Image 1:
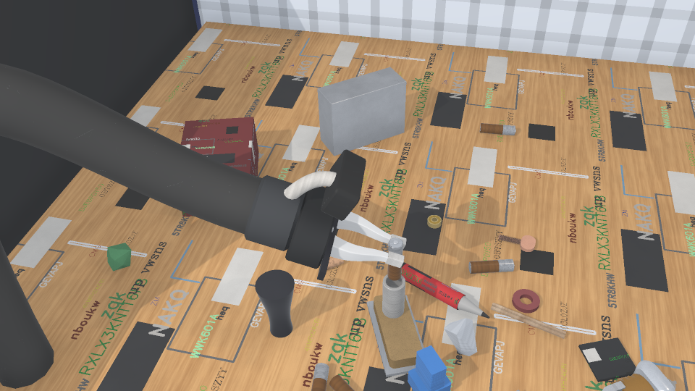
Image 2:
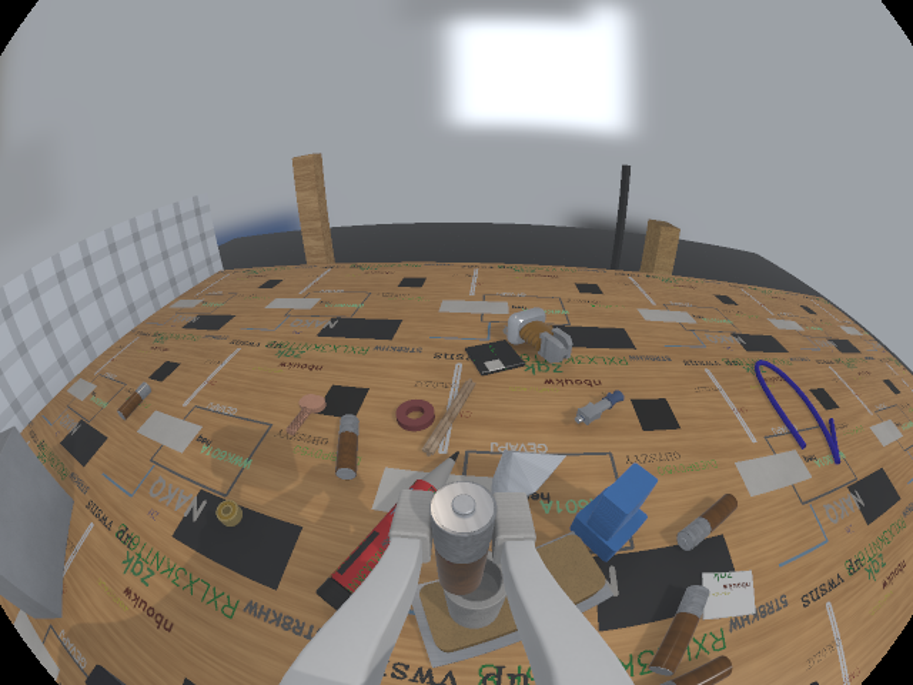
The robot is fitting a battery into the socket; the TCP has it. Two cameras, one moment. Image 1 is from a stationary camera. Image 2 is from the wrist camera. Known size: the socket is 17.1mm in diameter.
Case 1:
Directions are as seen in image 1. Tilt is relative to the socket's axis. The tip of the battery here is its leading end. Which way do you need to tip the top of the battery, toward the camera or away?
away
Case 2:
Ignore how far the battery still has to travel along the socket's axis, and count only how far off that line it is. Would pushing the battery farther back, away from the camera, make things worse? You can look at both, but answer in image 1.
Yes
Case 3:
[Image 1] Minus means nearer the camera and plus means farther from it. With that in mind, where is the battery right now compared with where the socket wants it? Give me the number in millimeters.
+5.4 mm
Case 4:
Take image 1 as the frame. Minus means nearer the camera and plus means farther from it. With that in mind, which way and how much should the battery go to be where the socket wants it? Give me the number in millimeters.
-5.4 mm
